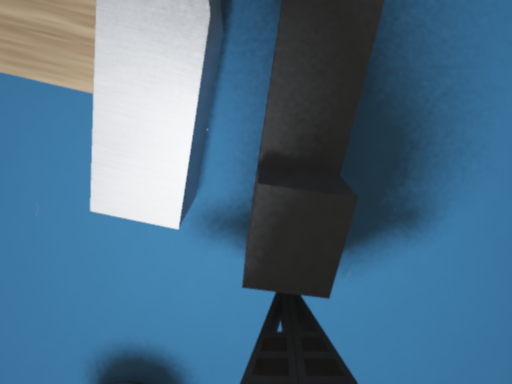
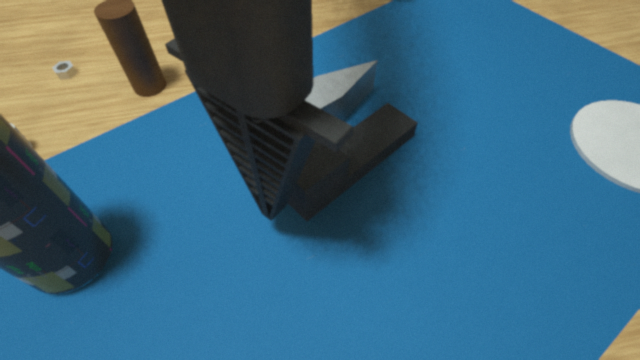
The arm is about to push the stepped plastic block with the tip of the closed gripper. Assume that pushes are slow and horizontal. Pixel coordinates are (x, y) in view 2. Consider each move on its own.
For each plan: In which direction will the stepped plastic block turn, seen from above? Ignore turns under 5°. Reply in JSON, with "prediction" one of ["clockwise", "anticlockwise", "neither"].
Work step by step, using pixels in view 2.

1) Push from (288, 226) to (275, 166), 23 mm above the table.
Center of mass: (339, 161)
Looking along the push, its line passes 47 mm left of the center of mass.
Pushing on the left turns it clockwise.
Answer: {"prediction": "clockwise"}

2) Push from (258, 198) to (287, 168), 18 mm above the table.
Center of mass: (339, 161)
Looking along the push, its line passes 24 mm left of the center of mass.
Pushing on the left turns it clockwise.
Answer: {"prediction": "clockwise"}
